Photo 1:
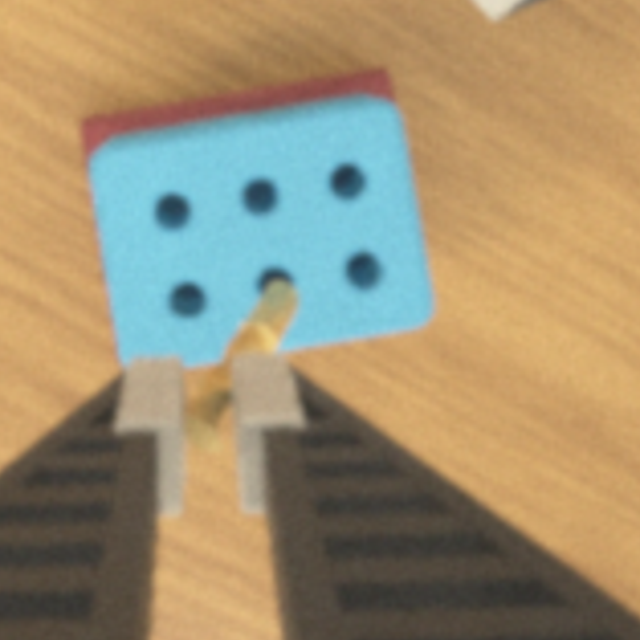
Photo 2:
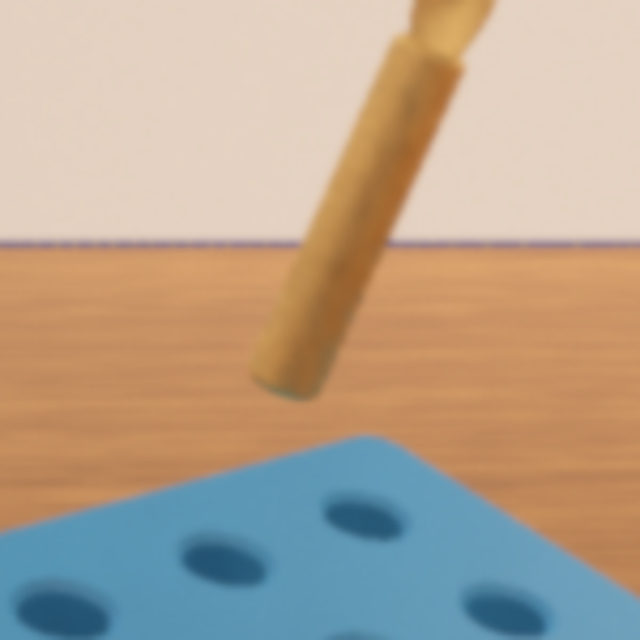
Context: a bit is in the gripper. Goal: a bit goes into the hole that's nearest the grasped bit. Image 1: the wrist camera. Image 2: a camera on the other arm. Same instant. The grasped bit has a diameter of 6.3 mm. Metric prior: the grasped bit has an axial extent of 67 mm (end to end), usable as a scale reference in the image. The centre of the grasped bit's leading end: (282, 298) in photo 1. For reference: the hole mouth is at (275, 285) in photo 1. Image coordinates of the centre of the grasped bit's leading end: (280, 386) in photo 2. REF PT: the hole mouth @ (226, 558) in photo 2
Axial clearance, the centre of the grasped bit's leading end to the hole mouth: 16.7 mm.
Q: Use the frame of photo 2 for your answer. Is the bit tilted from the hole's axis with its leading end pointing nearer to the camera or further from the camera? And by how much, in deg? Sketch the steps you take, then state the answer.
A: If it were straight, the bit would be seen about 65° from end-on
It's seen about 74° from end-on
Its tail end leans 74 - 65 = 9° further from the camera, so its leading end points nearer to the camera
Answer: 9° nearer

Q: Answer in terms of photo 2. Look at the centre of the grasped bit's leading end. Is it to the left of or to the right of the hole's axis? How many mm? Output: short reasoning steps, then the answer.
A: Leading end at (280, 386), hole at (226, 558)
Gap along the axis ≈ 16.7 mm
Pushed straight in, it lands at (235, 567)
Its miss has a component of 11.0 px to the right
Scale that way ≈ 12.21 px/mm
Offset = 11.0 / 12.21 = 0.9 mm
Answer: 0.9 mm right

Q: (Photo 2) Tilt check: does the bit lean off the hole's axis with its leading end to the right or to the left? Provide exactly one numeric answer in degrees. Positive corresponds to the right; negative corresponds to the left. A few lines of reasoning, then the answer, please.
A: Leading end at (280, 386)
30 mm back along its center line: (432, 47)
If it were straight, that would be at (368, 38)
The difference has a component of 64.6 px to the right
At about 12.96 px/mm, that's 64.6 / 12.96 = 5.0 mm
Its tail end leans asin(5.0 / 30) = 10° that way, so its leading end points to the left
Answer: -10

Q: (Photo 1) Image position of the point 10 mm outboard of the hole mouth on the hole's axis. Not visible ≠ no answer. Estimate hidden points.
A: (279, 297)

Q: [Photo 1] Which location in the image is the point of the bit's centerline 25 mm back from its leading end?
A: (259, 336)

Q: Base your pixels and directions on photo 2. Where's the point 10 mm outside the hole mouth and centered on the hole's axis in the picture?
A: (252, 452)

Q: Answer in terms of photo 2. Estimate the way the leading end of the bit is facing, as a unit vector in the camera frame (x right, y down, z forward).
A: [-0.41, 0.90, 0.13]

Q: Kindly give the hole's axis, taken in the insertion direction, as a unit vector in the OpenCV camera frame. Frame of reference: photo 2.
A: [-0.26, 0.92, 0.29]

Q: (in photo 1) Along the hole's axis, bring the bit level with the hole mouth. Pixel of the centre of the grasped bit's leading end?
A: (275, 278)

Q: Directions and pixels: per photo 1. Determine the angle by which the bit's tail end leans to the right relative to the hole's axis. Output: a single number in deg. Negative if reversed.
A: -13

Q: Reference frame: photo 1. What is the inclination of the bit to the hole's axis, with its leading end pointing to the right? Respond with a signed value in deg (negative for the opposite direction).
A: 13

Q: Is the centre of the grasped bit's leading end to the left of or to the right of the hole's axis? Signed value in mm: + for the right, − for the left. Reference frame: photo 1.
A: 0.0
